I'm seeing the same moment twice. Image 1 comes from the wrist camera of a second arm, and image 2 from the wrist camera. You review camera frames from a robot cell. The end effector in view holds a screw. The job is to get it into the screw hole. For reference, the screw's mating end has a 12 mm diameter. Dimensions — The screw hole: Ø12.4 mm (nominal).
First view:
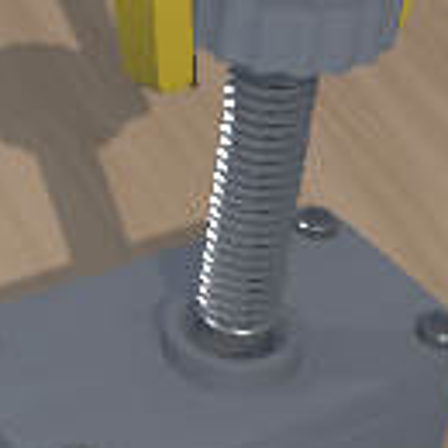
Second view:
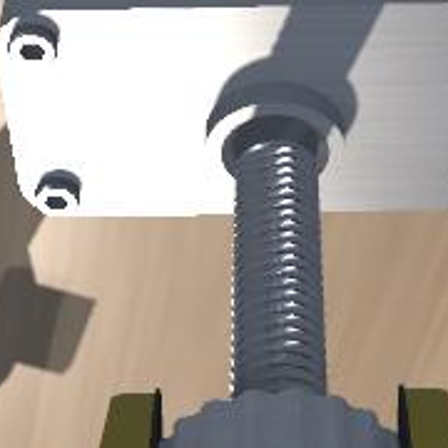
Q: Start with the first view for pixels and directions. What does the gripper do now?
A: It's lined up and straight, so guide it straight in.

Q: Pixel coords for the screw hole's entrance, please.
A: [233, 325]

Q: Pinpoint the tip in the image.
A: [237, 311]

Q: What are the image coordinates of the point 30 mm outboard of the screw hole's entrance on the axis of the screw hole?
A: [261, 149]

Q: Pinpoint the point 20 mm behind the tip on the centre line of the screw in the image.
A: [255, 195]

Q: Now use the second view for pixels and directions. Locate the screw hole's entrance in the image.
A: [275, 153]

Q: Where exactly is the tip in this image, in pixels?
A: [276, 167]

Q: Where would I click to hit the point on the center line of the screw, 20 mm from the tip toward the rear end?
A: [277, 279]

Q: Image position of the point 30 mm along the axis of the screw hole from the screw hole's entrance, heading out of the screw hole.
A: [278, 324]

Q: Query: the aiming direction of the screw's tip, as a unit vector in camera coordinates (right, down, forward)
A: [-0.01, -0.63, 0.77]

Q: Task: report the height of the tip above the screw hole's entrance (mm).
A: 3

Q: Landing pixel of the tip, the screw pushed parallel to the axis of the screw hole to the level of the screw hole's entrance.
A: [276, 154]

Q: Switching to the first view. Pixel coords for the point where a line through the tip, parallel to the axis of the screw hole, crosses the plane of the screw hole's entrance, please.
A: [235, 325]

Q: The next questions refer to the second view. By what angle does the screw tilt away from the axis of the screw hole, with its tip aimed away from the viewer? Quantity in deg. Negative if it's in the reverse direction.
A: 0
